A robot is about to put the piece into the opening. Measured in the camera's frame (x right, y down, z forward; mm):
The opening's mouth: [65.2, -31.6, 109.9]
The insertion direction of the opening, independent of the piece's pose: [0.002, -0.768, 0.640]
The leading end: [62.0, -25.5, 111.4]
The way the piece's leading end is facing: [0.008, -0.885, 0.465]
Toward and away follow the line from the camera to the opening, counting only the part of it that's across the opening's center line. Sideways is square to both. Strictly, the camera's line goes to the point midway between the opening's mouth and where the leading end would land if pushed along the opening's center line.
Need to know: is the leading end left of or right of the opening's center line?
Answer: Left
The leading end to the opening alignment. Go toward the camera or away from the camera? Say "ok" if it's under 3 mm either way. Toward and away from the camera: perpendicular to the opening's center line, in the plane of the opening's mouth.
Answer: ok
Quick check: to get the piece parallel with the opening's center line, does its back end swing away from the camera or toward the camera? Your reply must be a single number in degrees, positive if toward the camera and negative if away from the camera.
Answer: 8.6
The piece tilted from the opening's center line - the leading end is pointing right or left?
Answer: Right
